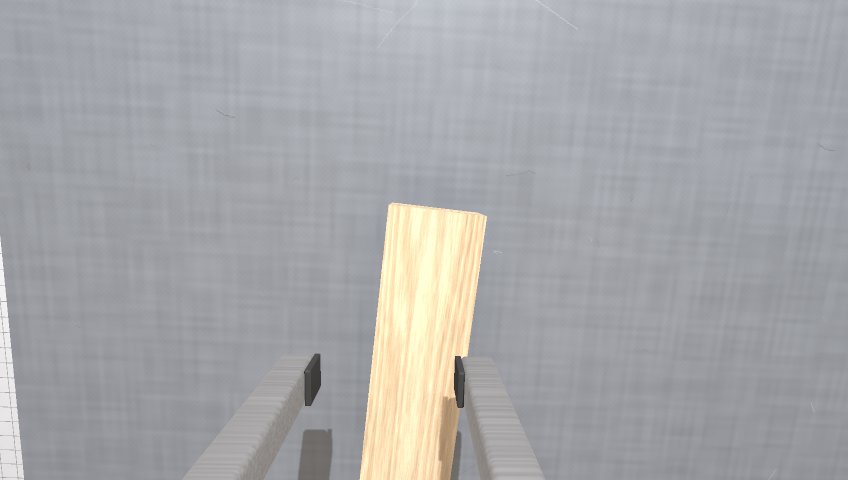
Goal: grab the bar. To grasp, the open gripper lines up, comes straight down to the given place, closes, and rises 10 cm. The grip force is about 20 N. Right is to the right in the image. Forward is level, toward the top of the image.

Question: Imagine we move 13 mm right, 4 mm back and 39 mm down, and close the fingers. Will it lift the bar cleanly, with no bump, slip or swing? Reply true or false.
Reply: true

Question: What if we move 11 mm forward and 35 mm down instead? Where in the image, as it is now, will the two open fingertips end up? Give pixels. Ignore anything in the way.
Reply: [338, 313] and [447, 315]

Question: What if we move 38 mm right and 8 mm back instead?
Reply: [417, 389] and [548, 390]
